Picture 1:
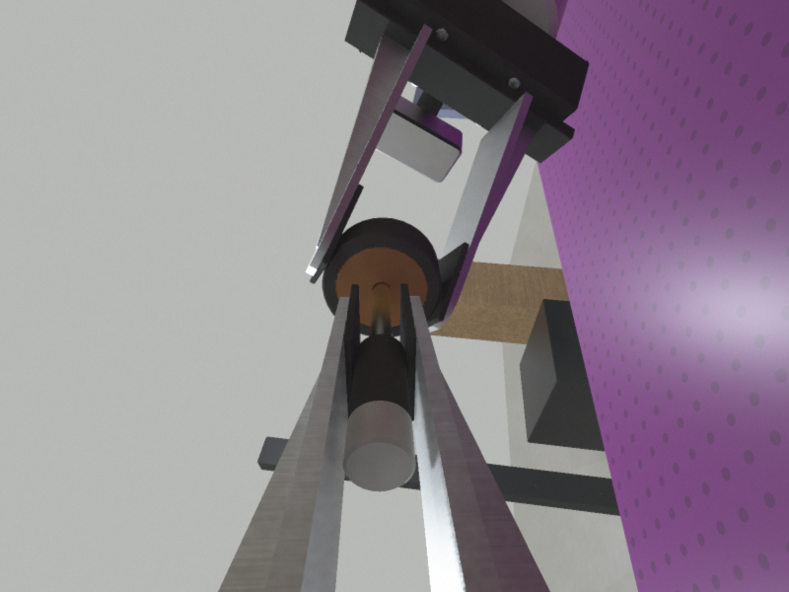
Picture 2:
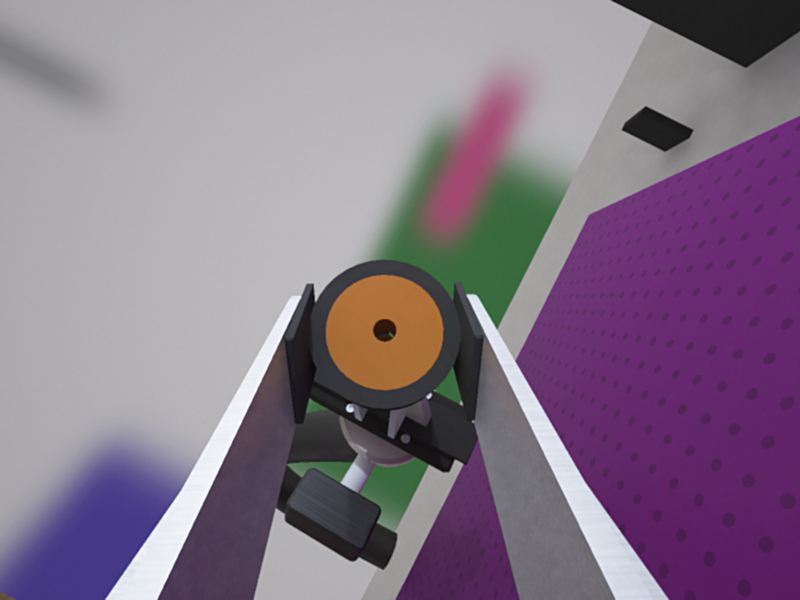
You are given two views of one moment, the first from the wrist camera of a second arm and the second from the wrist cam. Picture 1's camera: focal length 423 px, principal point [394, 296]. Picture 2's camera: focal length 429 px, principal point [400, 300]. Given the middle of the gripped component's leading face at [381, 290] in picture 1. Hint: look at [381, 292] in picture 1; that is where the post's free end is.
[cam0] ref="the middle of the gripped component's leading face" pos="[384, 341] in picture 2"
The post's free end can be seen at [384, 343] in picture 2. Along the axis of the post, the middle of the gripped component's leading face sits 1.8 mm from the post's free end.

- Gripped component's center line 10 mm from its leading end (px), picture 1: [382, 276]
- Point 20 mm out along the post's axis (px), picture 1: [381, 269]
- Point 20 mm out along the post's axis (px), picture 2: [384, 320]
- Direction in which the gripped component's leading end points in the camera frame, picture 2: [-0.03, 0.29, 0.96]
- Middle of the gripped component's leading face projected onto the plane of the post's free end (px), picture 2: [384, 343]
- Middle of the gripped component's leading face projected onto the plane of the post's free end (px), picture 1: [381, 292]

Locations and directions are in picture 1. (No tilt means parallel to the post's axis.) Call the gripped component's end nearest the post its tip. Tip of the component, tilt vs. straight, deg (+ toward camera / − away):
-5°

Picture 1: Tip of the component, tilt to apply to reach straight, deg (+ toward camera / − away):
5°

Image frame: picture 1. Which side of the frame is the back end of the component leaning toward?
Right

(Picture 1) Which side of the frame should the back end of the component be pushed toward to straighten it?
Left

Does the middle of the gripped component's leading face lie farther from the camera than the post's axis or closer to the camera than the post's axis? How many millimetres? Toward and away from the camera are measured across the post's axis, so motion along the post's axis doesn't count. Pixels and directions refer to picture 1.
0.0 mm

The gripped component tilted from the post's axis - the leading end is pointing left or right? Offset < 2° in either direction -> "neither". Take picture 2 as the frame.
neither

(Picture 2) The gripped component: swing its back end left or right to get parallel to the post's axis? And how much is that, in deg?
0°

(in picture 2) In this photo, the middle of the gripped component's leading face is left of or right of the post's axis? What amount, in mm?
0.0 mm

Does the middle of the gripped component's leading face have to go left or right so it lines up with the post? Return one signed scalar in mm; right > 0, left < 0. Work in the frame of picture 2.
0.0
